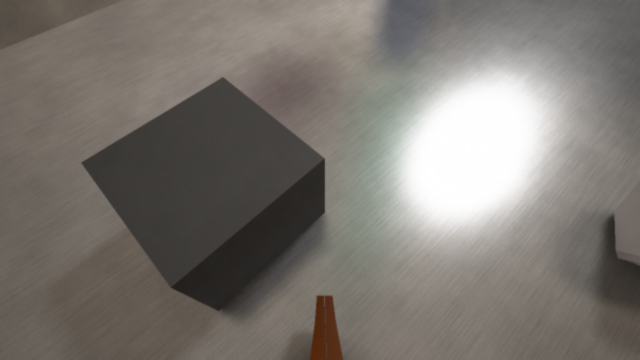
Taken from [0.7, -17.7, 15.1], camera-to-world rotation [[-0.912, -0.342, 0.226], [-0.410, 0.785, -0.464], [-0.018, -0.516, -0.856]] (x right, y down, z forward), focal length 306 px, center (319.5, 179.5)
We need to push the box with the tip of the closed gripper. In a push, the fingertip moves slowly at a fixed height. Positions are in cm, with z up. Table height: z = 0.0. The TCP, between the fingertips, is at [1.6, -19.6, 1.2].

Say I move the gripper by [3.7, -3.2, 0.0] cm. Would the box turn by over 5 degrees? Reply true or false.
true

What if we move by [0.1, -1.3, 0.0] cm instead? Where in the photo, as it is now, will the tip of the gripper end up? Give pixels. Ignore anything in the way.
[334, 276]
